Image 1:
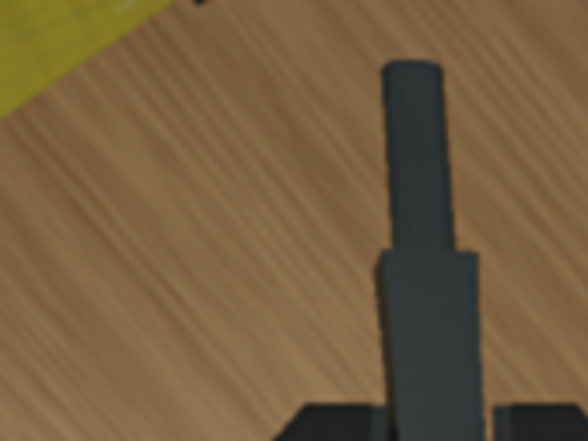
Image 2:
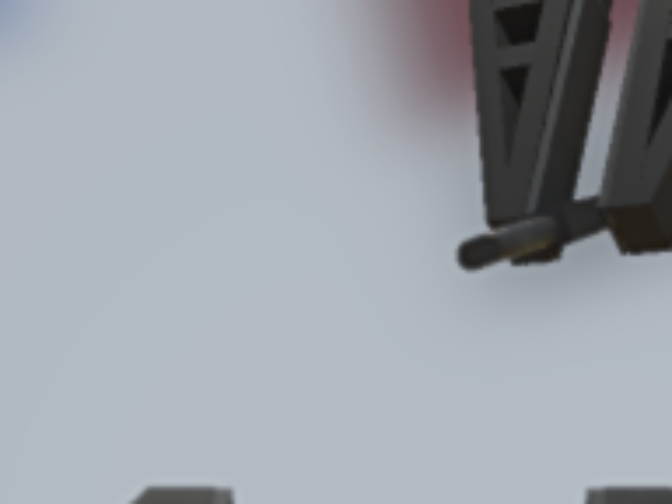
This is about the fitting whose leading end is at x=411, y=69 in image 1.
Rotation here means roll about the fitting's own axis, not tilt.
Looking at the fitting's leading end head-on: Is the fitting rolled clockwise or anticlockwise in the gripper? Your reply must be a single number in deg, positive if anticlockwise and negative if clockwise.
13.1
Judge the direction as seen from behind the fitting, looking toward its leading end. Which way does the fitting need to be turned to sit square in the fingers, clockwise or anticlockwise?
Anticlockwise
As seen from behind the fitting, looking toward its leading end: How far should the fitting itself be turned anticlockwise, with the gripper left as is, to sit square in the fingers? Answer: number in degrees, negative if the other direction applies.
13.1
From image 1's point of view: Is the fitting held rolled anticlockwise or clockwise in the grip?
Clockwise
